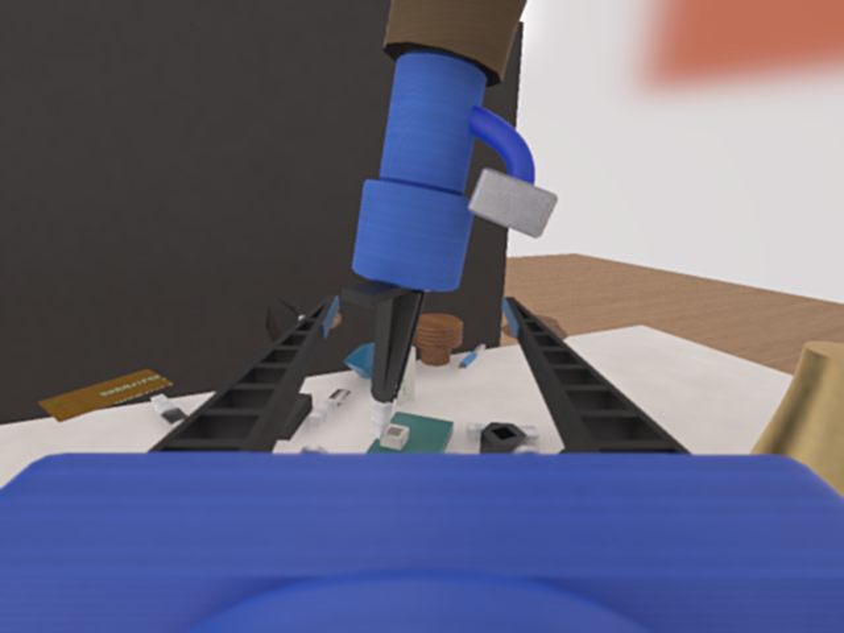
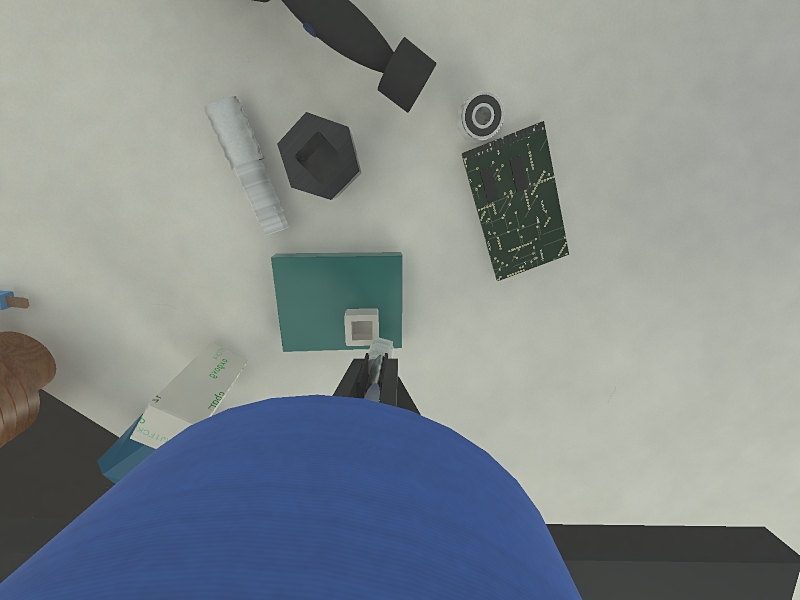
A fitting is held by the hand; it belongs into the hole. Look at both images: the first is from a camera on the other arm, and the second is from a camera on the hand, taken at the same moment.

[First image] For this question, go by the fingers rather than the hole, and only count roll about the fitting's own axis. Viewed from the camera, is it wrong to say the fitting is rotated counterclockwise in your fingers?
Yes

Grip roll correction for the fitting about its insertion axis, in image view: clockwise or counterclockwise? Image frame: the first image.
counterclockwise

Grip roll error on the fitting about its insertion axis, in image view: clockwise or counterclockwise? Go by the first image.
clockwise

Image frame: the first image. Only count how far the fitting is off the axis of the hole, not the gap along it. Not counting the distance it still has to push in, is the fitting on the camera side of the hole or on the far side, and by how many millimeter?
On the camera side, 5.2 mm.

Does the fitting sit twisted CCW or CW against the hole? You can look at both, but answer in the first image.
It sits twisted 16° CW.

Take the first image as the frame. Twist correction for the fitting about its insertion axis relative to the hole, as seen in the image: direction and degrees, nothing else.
counterclockwise 16°

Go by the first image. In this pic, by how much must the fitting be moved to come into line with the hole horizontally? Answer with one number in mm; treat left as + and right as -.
-11.2 mm

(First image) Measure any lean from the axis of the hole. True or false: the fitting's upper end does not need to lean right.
true
